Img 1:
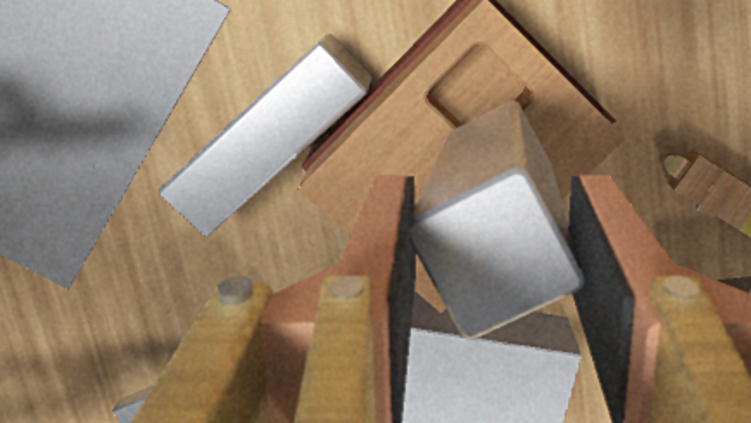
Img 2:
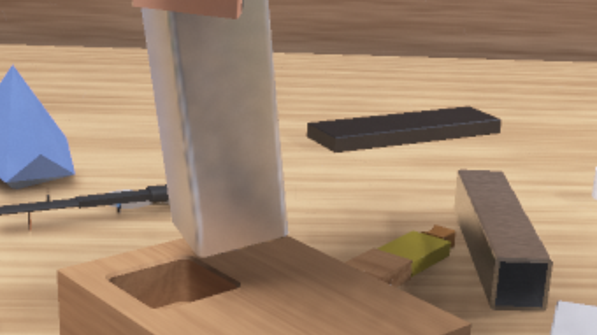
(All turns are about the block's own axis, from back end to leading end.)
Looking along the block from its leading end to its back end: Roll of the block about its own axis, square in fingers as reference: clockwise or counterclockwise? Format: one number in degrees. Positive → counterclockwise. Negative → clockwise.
-28.5
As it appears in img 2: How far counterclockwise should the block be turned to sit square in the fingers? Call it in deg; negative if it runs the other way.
-28.5
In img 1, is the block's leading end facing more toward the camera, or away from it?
Away
